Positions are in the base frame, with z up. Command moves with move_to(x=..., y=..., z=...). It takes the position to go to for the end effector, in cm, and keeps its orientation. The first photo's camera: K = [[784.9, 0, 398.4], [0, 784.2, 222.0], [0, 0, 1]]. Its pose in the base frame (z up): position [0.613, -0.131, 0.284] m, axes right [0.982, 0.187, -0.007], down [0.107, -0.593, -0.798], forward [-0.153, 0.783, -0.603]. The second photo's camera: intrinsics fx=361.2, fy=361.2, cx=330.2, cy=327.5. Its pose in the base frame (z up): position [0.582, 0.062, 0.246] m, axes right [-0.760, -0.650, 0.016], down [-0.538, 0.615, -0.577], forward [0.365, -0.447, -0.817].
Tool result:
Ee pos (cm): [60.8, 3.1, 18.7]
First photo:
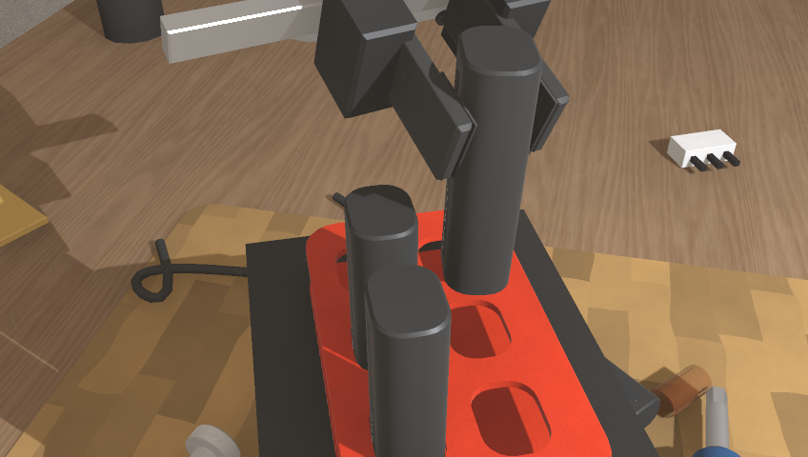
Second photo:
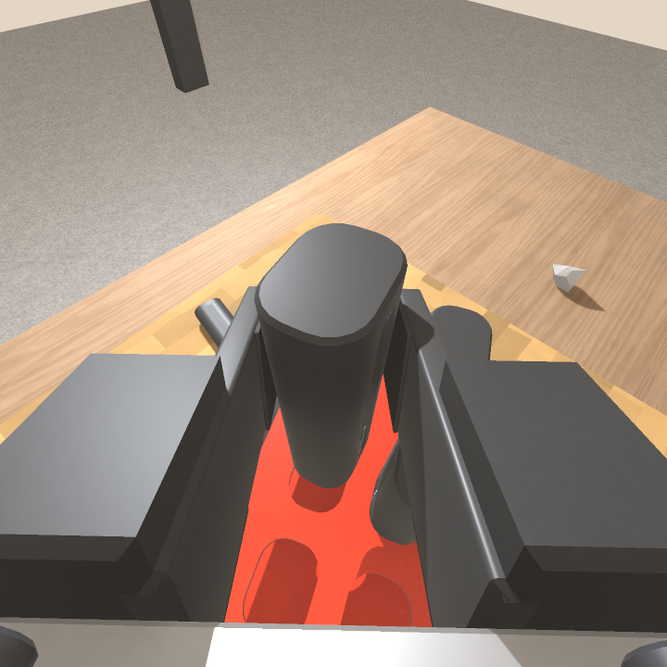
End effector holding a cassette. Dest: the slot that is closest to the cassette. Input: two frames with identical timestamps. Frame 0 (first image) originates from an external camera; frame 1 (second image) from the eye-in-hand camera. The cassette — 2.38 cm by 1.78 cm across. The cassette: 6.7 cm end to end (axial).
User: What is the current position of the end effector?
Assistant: [60.8, 3.1, 18.7]
